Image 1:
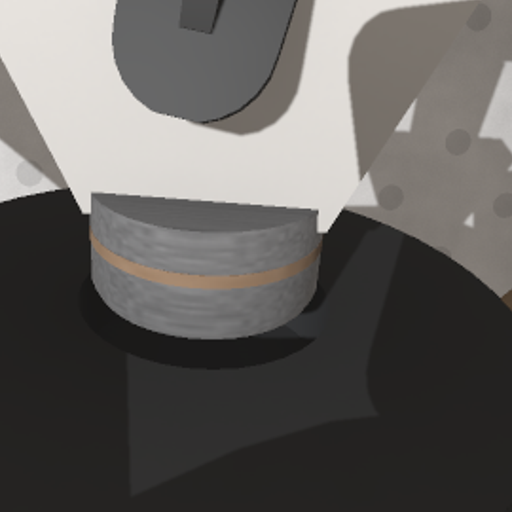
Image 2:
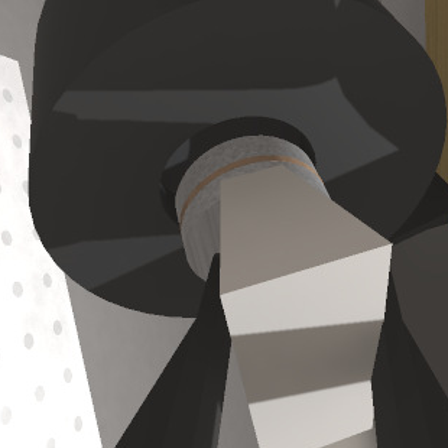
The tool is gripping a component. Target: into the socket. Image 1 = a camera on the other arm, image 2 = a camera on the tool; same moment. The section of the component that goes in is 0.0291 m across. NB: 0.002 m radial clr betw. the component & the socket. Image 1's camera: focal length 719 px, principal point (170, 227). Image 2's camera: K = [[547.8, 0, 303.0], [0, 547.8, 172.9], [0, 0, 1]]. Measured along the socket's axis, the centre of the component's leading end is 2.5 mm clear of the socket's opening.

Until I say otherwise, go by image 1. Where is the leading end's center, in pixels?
(203, 280)
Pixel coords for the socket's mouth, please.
(203, 294)
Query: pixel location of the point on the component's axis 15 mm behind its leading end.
(208, 172)
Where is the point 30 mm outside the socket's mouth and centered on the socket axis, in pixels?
(213, 69)
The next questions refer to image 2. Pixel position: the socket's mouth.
(240, 182)
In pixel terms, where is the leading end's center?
(246, 189)
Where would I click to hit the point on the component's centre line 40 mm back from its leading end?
(309, 362)
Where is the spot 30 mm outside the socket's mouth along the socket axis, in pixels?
(283, 298)
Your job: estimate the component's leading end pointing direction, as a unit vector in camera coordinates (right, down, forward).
[-0.32, -0.64, 0.70]
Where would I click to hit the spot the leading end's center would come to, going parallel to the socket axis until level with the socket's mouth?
(243, 181)
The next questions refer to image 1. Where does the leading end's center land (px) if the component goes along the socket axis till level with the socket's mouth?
(202, 296)
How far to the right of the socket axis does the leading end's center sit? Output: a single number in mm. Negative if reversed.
0
